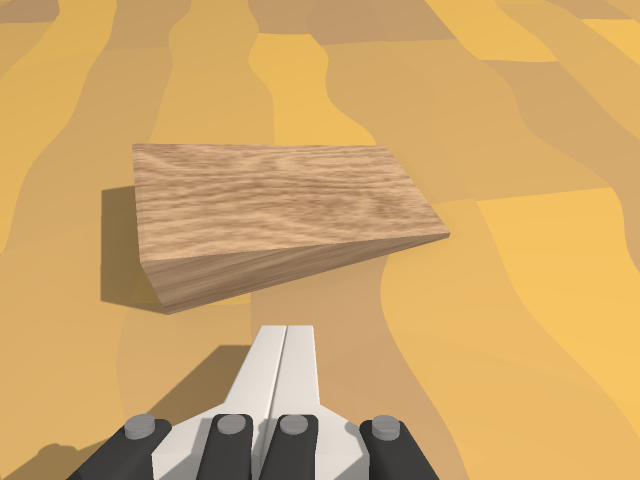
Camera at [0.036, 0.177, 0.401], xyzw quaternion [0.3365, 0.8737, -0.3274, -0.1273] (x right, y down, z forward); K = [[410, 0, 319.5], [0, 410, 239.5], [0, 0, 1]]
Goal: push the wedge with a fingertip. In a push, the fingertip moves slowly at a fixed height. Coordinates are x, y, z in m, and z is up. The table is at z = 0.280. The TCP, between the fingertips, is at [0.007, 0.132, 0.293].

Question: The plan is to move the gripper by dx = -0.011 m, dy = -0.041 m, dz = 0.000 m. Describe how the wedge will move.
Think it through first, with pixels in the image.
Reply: The push goes from [287, 349] to [237, 247].
In the image, it goes mostly up.
The center of mass is at [258, 209]. Projected to the push's height, it's at [257, 203].
The push's line passes left of the center of mass.
Pushing up, left of the center of mass, turns it clockwise.
Answer: It slides, and turns clockwise by about 10° (seen from above).
